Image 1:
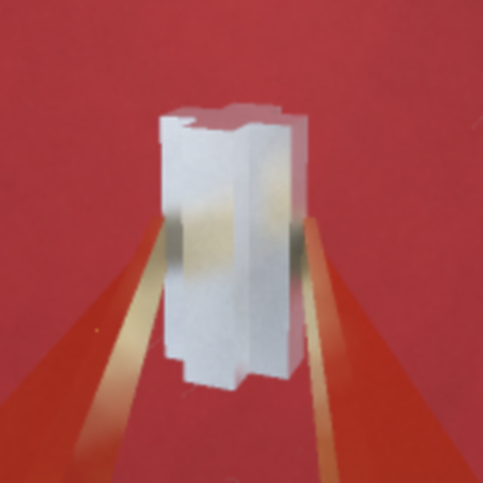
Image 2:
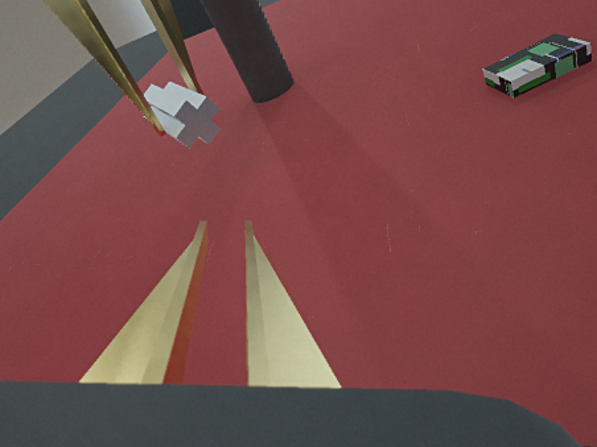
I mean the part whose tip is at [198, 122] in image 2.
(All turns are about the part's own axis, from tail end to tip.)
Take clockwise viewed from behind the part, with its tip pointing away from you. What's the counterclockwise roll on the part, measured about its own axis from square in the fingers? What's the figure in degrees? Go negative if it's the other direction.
-20

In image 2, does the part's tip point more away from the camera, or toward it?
Toward
